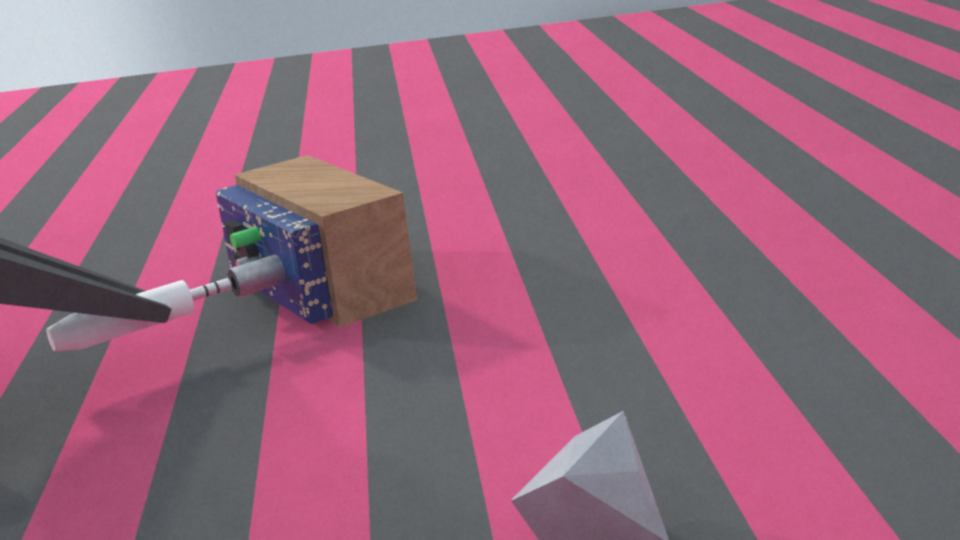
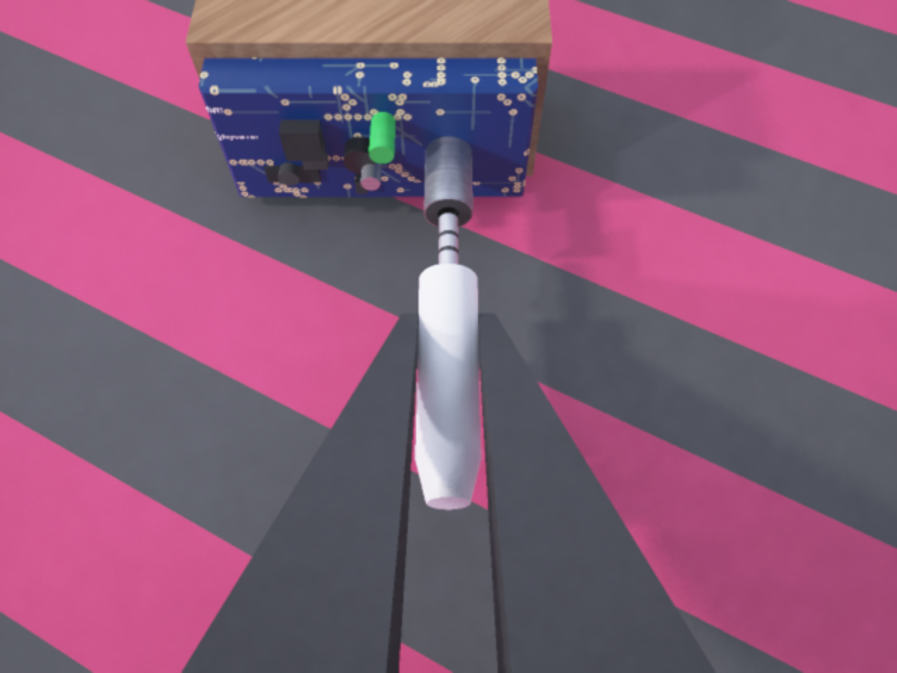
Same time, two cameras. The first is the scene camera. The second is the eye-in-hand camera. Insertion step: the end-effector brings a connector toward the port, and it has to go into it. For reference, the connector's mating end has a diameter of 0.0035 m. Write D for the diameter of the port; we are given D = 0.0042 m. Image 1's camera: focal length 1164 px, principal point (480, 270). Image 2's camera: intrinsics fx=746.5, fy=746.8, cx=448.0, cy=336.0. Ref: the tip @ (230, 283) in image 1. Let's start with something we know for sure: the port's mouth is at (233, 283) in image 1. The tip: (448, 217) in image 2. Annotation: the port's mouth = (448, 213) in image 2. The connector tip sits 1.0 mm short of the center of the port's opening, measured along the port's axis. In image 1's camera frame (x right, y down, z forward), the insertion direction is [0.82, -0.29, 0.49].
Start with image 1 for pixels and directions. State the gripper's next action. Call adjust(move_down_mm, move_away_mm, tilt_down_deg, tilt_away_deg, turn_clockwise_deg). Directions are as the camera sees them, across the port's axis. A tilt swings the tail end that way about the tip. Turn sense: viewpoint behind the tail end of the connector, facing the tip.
adjust(0.3, 0.1, 0, 0, 0)
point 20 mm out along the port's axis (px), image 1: (171, 302)
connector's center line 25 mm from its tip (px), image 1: (151, 308)
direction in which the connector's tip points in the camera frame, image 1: [0.82, -0.29, 0.49]
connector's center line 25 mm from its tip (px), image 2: (448, 334)
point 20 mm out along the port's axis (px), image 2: (448, 304)
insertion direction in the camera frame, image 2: [0.00, -0.88, 0.48]
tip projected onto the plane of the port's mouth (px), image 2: (448, 212)
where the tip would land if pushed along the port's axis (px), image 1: (233, 282)
